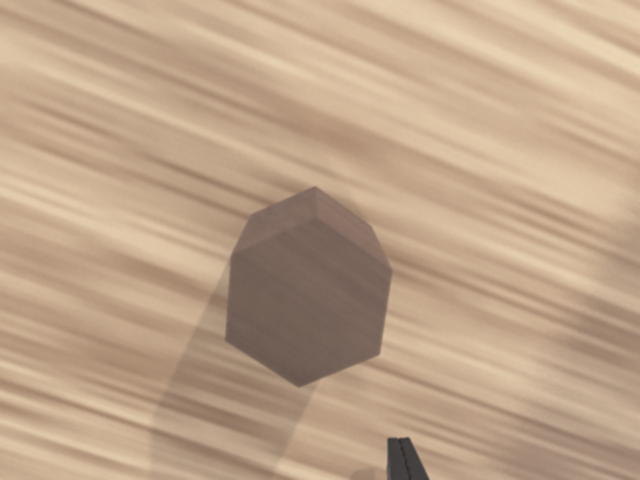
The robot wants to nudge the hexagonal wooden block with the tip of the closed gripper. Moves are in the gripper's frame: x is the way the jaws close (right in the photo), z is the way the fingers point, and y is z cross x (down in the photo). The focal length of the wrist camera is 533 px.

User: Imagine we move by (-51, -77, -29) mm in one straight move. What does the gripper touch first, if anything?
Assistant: The hexagonal wooden block

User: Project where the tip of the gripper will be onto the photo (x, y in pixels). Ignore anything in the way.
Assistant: (179, 231)

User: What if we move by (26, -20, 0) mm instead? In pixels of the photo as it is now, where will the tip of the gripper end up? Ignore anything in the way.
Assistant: (488, 389)
